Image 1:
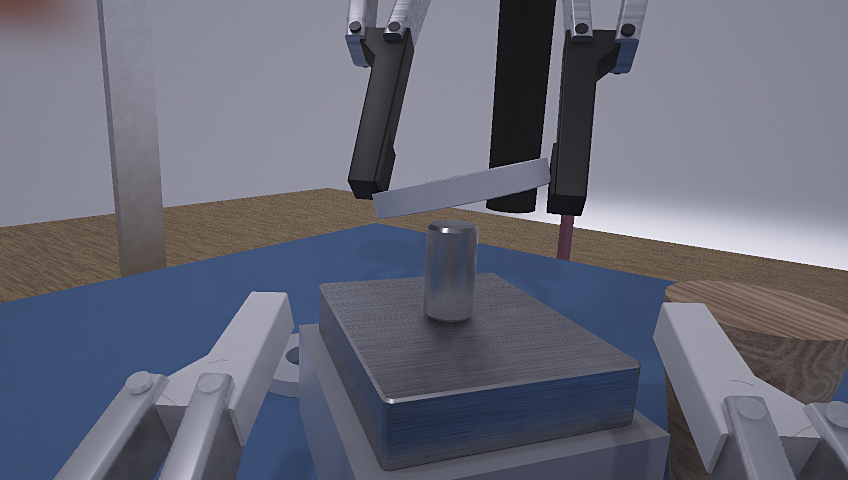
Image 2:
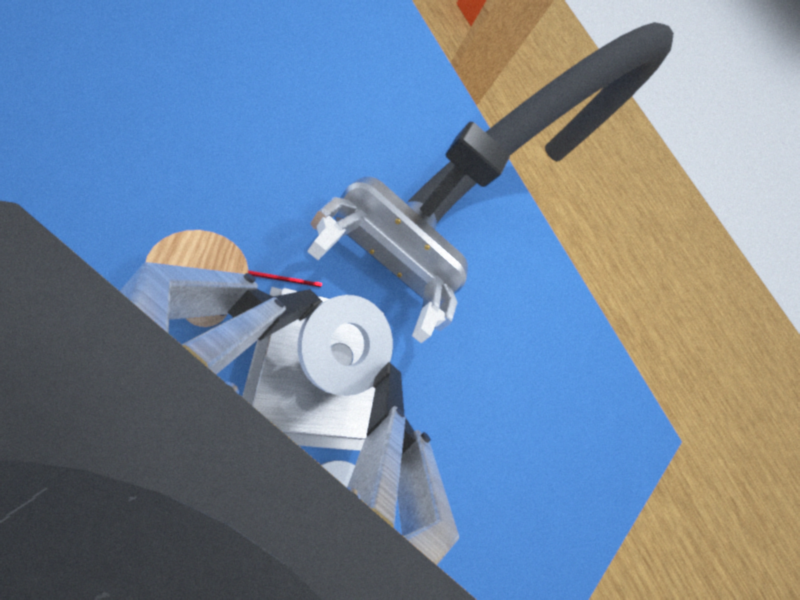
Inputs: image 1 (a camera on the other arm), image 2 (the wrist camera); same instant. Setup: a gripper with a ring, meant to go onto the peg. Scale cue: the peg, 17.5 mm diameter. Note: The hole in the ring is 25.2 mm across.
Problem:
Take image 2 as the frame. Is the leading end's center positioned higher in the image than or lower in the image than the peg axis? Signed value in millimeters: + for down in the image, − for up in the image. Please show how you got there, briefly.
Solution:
Leading end at (345, 344), peg at (340, 356)
Gap along the axis ≈ 9.2 mm
Pushed straight on, it lands at (340, 348)
Its miss has a component of 7.7 px up in the image
Scale that way ≈ 1.6 px/mm
Offset = 7.7 / 1.6 = 4.8 mm
Final answer: -4.8
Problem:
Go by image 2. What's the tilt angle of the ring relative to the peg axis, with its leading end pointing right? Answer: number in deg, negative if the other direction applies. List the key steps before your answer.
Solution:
Leading end at (345, 344)
10 mm back along its center line: (352, 344)
If it were straight, that would be at (350, 340)
The difference has a component of 3.0 px right
At about 1.7 px/mm, that's 3.0 / 1.7 = 1.8 mm
Its tail end leans asin(1.8 / 10) = 10° that way, so its leading end points left
Final answer: -10
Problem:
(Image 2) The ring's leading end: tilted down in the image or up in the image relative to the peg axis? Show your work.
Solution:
Leading end at (345, 344)
10 mm back along its center line: (352, 344)
If it were straight, that would be at (350, 340)
The difference has a component of 3.6 px down in the image
At about 1.7 px/mm, that's 3.6 / 1.7 = 2.1 mm
Its tail end leans asin(2.1 / 10) = 12° that way, so its leading end points up in the image
Final answer: Up
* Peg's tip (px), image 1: (453, 224)
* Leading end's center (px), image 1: (462, 199)
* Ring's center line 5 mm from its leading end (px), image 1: (459, 184)
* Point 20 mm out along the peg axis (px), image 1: (456, 164)
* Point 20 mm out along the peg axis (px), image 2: (350, 348)
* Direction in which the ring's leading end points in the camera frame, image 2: [-0.57, 0.12, 0.81]
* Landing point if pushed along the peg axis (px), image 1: (460, 227)
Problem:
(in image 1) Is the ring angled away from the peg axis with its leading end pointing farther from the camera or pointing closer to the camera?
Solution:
Closer
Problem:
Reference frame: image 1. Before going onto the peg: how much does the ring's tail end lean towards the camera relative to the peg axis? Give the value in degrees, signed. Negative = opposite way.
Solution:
-6
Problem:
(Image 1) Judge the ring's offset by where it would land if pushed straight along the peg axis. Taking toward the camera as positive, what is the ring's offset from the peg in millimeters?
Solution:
4.1 mm
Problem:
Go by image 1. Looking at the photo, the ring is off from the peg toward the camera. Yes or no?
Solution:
Yes
